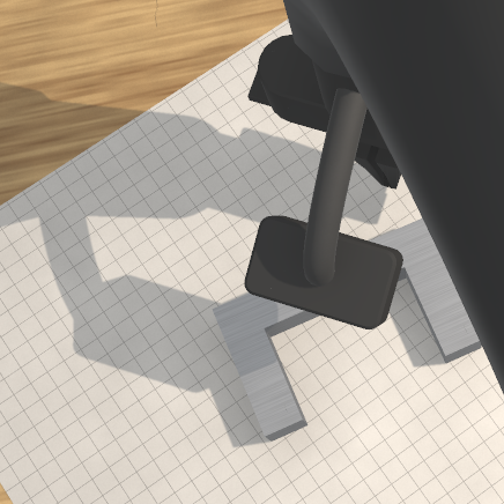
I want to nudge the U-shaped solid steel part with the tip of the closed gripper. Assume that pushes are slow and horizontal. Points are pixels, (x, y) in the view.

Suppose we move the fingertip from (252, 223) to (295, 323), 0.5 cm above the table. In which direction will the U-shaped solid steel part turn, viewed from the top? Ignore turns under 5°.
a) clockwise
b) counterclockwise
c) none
b
